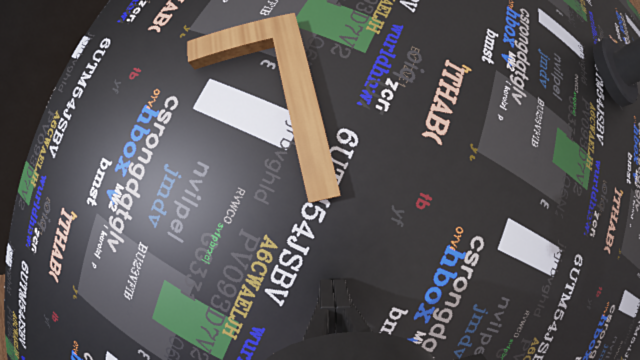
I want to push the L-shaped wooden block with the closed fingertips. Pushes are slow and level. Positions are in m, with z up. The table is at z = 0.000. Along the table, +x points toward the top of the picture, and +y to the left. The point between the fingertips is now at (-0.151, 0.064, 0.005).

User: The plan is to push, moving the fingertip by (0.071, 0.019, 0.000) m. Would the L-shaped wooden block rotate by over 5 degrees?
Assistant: No

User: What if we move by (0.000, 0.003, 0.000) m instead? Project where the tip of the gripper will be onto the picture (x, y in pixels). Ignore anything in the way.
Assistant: (328, 291)
